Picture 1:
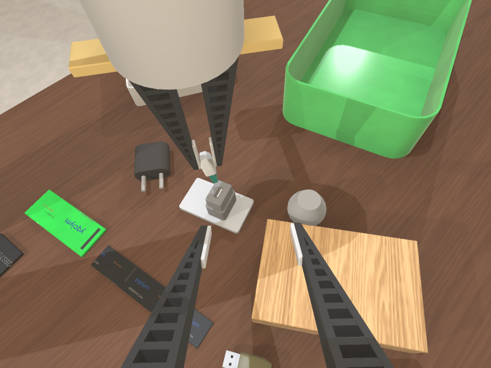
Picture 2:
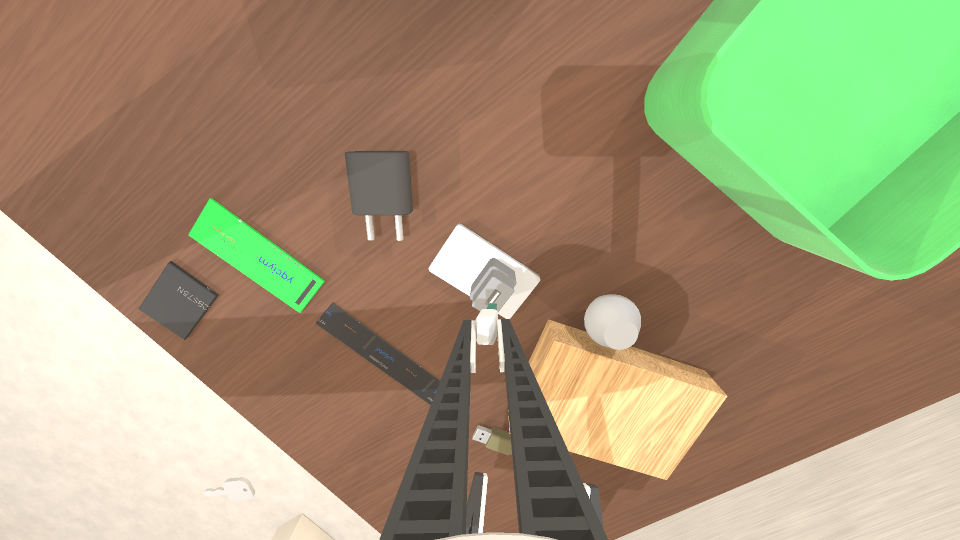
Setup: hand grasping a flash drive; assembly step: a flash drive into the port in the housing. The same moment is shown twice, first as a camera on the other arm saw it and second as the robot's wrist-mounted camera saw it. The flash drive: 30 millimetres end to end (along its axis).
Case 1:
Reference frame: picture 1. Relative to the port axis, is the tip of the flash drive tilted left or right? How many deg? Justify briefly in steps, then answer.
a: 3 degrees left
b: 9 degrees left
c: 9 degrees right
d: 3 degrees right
Tip at [215, 177]
30 mm back along its center line: [203, 155]
If it were straight, that would be at [209, 157]
The difference has a component of 5.8 px left
At about 1.28 px/mm, that's 5.8 / 1.28 = 4.5 mm
Its tail end leans asin(4.5 / 30) = 9° that way, so its tip points right
=> c

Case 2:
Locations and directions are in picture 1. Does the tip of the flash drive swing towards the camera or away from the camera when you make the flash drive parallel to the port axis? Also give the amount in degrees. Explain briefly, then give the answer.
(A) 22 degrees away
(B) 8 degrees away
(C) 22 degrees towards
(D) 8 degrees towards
If it were straight, the flash drive would be seen about 32° from end-on
It's seen about 40° from end-on
Its tail end leans 40 - 32 = 8° away from the camera, so its tip points towards the camera
=> B

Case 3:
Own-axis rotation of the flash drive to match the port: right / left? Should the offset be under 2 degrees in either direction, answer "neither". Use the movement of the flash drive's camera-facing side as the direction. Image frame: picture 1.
left

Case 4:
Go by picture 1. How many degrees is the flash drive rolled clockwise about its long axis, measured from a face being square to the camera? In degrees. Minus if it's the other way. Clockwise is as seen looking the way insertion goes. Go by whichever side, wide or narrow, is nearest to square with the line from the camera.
+16

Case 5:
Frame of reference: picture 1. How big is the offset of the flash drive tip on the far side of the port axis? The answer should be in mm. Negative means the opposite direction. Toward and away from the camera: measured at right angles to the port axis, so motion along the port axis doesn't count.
+1.8
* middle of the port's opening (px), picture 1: [218, 192]
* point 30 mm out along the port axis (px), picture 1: [213, 175]
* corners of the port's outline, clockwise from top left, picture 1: [219, 186], [223, 187], [217, 198], [213, 196]
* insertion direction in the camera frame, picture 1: [0.05, 0.50, 0.87]
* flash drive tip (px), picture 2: [493, 313]
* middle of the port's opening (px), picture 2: [492, 298]
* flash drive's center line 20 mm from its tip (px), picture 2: [486, 327]
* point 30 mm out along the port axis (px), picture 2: [492, 322]
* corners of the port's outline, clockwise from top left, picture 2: [495, 288], [501, 292], [490, 307], [484, 303]
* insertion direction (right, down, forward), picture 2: [0.04, -0.35, 0.93]
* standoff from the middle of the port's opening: 23.6 mm
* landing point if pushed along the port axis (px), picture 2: [493, 295]
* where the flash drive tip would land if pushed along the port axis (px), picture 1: [218, 190]

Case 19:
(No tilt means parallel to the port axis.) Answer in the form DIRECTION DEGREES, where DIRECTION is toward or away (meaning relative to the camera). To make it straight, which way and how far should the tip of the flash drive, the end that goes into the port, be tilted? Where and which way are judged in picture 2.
toward 6
